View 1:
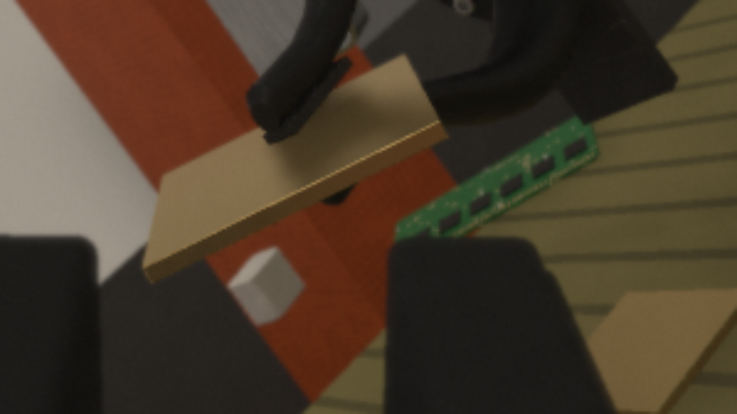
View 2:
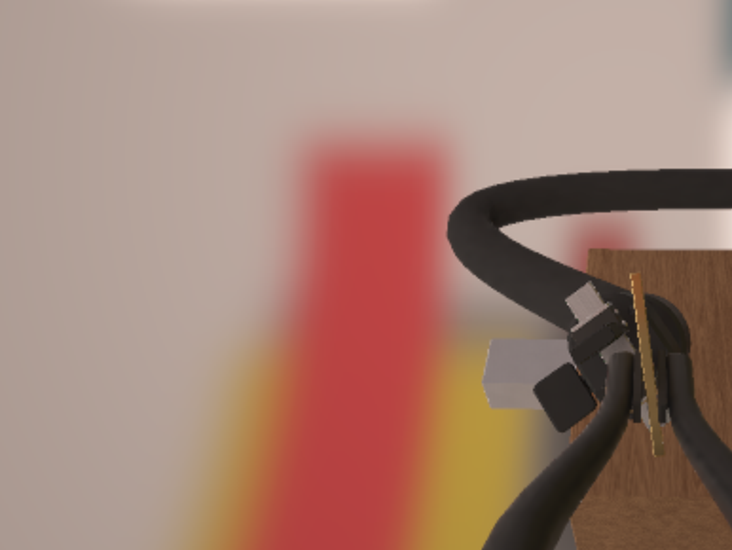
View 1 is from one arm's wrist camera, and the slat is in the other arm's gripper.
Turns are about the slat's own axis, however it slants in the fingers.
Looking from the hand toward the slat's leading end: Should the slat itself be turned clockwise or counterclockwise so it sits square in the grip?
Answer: clockwise
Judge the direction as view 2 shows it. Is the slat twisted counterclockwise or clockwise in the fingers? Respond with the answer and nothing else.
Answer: counterclockwise
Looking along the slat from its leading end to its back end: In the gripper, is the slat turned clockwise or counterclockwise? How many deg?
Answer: clockwise, 8 degrees
